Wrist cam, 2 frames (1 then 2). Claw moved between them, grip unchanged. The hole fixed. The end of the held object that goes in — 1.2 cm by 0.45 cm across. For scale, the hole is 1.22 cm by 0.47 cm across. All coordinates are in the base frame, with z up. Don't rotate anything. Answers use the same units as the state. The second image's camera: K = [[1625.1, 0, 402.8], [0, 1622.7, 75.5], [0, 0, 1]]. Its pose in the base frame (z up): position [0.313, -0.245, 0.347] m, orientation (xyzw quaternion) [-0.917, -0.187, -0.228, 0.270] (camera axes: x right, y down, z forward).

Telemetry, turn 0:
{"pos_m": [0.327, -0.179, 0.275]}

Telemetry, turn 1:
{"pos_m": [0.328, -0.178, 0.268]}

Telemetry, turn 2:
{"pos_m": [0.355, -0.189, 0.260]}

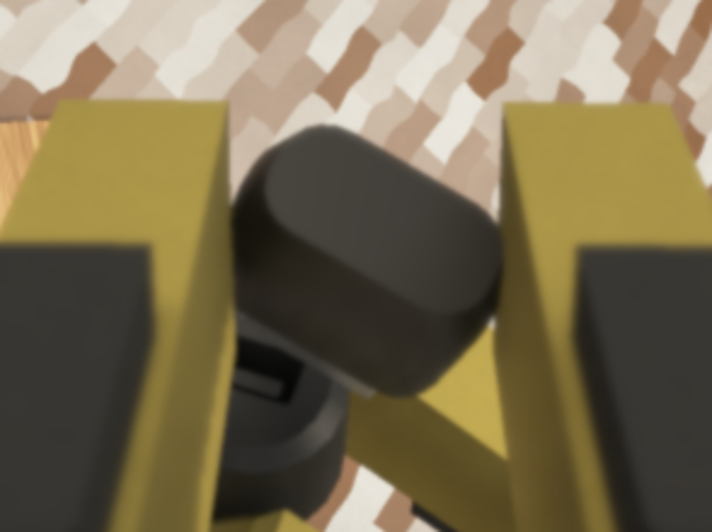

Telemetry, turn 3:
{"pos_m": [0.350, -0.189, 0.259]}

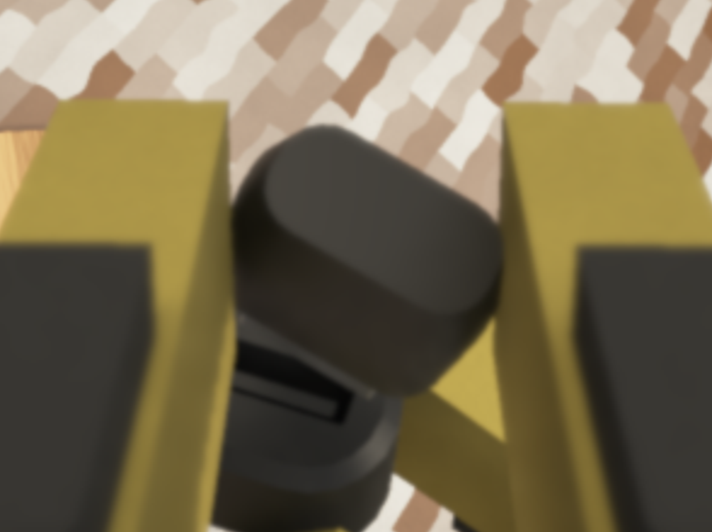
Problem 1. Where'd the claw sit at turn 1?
[0.328, -0.178, 0.268]
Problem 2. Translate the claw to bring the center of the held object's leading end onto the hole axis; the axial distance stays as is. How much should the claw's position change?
[-0.002, 0.000, -0.001]
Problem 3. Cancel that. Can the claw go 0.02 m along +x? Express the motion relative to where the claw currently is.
[0.020, 0.000, 0.000]
